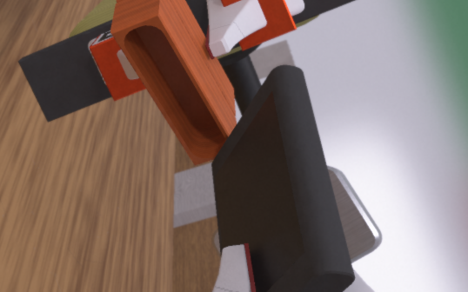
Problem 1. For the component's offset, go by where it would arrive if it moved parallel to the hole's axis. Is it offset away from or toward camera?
Away

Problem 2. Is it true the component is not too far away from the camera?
No

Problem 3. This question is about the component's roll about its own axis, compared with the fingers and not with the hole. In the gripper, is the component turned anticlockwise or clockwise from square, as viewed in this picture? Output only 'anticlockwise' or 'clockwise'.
clockwise

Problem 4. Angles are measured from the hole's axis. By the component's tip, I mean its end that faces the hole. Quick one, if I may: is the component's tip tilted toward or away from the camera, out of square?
Toward

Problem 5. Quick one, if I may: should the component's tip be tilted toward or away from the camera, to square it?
Away

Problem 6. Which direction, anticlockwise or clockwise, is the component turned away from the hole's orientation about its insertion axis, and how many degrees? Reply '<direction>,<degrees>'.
clockwise,44

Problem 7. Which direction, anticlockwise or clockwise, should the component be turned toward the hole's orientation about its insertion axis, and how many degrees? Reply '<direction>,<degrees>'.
anticlockwise,44

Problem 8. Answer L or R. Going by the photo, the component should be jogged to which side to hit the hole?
L

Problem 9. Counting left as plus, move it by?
17 mm

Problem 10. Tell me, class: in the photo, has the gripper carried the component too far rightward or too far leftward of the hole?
It has carried it too far rightward.

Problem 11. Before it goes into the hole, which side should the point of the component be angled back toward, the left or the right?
It should be angled back toward the right.

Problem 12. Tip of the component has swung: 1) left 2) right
1
